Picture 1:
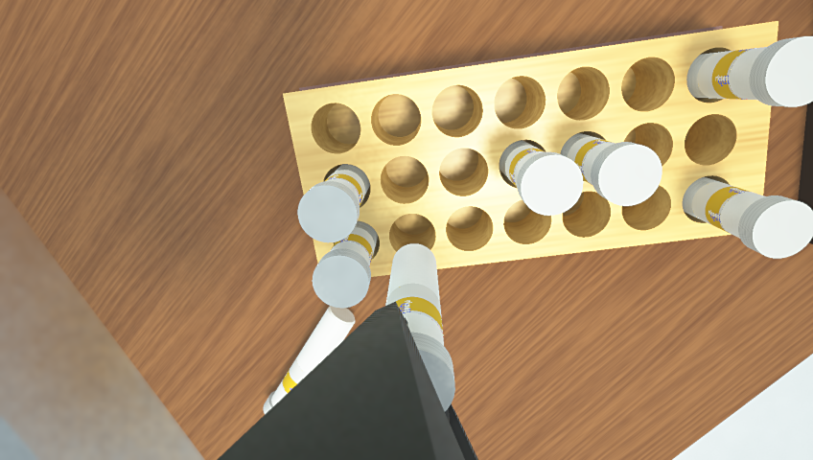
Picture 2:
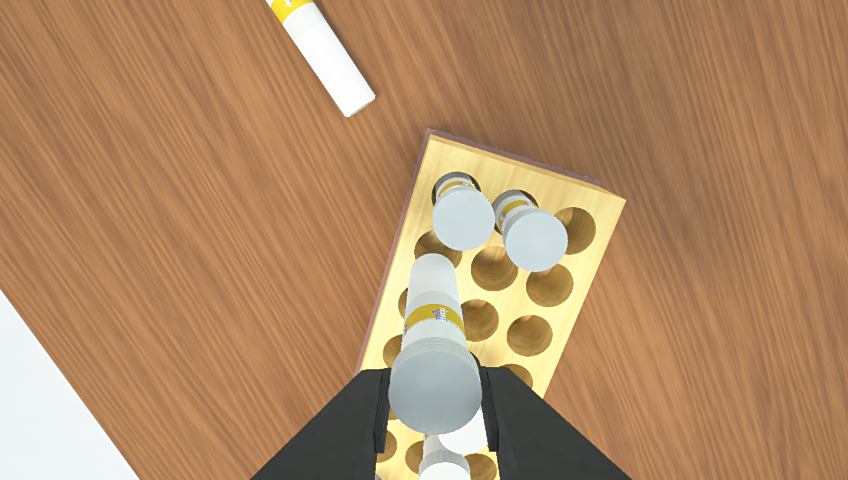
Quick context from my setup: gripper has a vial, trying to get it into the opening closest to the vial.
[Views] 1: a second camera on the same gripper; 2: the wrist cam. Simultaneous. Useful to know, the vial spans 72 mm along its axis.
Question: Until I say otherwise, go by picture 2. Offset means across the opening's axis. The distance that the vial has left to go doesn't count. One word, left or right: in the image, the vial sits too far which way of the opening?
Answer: left
